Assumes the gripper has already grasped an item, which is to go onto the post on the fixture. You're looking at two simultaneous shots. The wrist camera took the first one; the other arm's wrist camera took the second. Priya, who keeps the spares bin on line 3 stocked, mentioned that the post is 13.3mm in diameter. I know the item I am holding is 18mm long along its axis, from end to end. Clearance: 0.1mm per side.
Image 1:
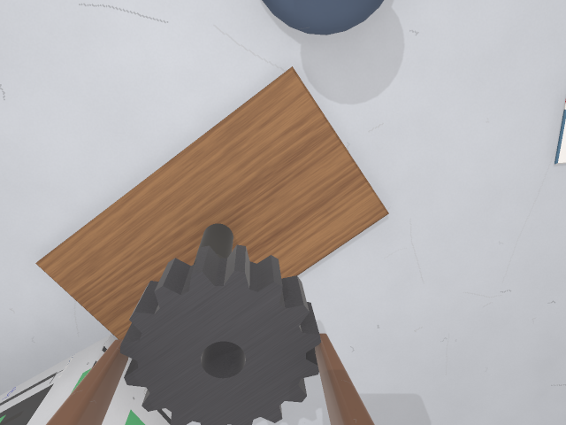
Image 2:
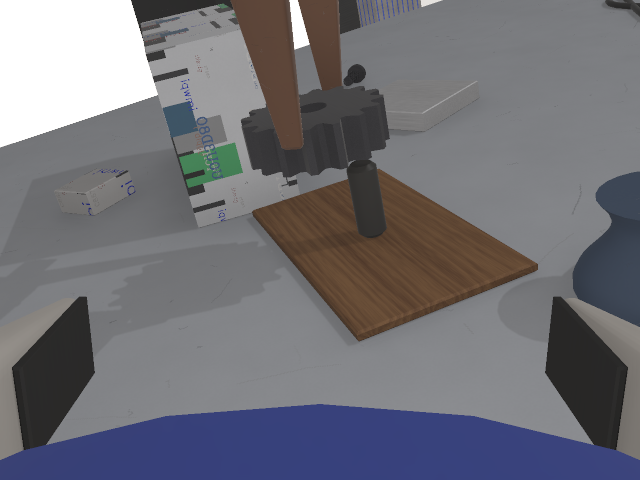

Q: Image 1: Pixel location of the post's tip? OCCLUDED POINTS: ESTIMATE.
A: (210, 272)
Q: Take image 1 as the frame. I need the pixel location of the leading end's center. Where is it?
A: (227, 324)
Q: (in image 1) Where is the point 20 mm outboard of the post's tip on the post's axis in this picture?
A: (203, 302)
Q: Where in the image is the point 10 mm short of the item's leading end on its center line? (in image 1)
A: (225, 342)
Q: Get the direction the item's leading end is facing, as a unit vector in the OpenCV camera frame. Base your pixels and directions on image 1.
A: [-0.08, -0.31, 0.95]
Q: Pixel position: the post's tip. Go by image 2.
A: (360, 163)
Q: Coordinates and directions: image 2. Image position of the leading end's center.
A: (319, 149)
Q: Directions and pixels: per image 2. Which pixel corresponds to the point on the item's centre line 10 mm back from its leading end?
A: (315, 126)
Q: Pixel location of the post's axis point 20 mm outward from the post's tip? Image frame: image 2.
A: (352, 119)
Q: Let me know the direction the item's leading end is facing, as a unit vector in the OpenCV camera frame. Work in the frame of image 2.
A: [0.19, 0.88, 0.44]
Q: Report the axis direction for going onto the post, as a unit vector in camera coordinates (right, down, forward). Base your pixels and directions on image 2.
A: [0.19, 0.88, 0.44]
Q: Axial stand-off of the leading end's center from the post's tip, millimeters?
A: 10.2 mm
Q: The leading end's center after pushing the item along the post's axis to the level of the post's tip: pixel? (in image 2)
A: (324, 171)
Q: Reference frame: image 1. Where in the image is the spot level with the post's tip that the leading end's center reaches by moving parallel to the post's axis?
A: (228, 307)
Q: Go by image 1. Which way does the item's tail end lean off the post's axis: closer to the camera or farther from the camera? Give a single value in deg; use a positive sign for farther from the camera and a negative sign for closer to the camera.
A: 0
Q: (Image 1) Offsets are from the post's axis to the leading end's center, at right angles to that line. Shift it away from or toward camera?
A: Toward
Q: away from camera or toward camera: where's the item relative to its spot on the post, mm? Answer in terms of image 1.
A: away from camera, 13.8 mm
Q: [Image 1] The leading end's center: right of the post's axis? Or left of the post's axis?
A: right
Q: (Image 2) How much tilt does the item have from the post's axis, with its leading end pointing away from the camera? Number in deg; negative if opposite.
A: 0
